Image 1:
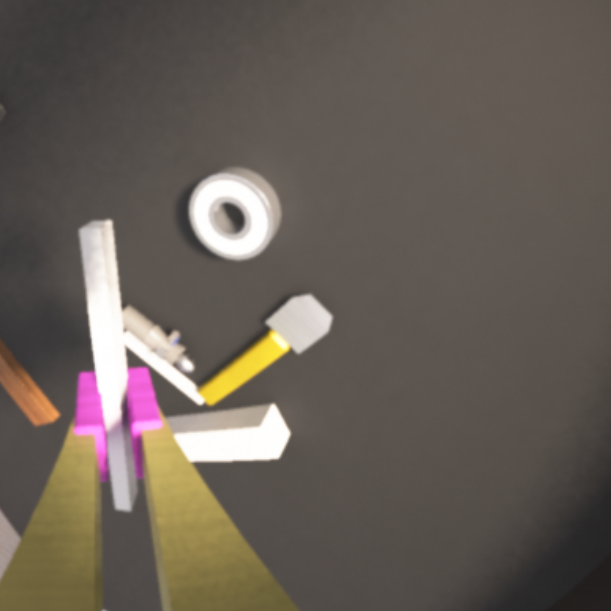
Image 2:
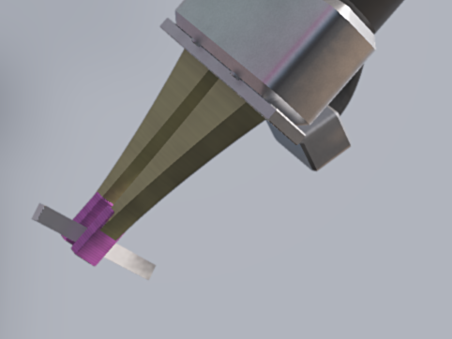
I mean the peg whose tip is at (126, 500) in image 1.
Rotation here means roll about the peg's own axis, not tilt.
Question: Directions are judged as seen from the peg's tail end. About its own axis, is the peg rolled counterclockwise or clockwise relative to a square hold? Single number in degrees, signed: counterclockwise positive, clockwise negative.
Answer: -18
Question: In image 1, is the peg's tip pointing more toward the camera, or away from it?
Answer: away
